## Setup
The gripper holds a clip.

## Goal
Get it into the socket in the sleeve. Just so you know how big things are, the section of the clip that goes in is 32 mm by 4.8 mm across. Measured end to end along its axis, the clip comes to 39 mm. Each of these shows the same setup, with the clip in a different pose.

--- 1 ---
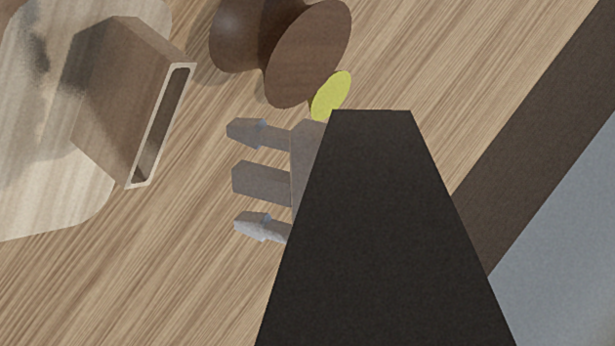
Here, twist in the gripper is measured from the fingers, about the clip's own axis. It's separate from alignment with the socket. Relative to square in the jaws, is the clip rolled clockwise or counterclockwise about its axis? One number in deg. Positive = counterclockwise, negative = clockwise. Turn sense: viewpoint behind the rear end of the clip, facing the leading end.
0

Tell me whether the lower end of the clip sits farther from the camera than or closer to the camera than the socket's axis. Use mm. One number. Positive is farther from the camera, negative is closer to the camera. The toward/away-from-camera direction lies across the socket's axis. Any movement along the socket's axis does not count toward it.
1

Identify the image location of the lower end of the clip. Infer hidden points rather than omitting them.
(235, 175)

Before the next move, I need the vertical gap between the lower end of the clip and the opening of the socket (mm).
24 mm

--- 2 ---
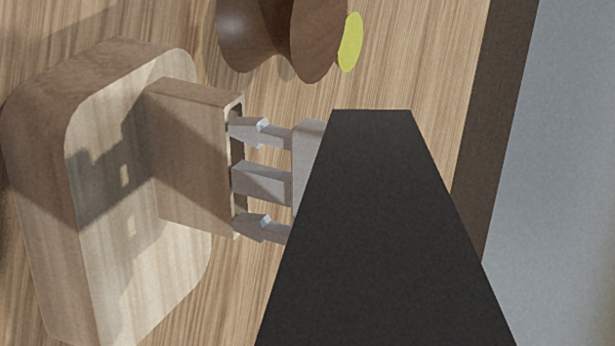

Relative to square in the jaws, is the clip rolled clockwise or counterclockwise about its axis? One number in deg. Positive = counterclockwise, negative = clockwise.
-3

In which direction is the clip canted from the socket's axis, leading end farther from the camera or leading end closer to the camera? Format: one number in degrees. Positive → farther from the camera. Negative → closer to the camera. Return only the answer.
0

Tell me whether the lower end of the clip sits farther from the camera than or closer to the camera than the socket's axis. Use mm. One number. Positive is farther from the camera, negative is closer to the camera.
-2

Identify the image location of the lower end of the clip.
(235, 175)

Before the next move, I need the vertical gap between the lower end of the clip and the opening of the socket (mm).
1 mm

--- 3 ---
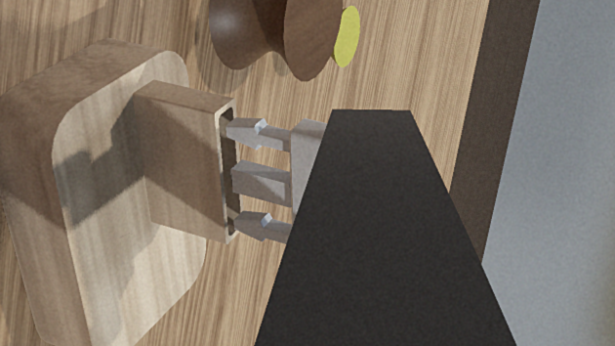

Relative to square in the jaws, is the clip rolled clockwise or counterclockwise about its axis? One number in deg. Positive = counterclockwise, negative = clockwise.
0

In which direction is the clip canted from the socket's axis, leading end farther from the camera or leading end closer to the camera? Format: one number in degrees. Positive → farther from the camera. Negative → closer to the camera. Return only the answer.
0

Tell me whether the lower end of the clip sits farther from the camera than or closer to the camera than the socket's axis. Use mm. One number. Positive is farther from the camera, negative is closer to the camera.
0

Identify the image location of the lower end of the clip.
(235, 175)

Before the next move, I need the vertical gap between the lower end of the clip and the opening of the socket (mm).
1 mm

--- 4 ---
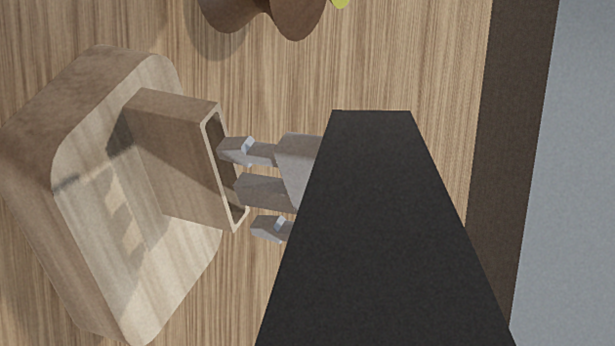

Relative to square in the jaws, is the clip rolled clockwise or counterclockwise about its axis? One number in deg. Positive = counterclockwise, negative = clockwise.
15

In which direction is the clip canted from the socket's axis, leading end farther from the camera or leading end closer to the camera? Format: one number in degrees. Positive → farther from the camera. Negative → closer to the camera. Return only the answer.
4

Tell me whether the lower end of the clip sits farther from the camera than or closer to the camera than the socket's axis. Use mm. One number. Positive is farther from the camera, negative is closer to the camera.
-3

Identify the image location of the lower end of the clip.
(239, 188)

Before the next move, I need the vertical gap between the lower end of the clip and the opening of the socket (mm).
6 mm

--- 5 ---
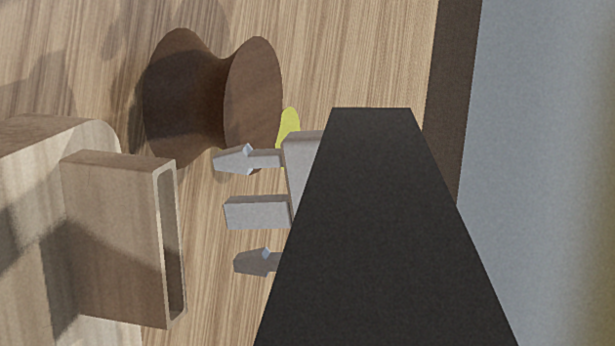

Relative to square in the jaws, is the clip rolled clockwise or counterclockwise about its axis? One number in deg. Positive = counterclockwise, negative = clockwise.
-10

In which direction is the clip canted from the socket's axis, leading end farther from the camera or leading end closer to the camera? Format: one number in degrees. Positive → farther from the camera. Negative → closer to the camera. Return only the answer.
-4

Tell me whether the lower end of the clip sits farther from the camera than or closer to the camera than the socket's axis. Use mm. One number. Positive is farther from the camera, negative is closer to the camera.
18

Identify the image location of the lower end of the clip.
(227, 212)

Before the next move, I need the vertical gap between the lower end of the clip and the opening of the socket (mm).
3 mm
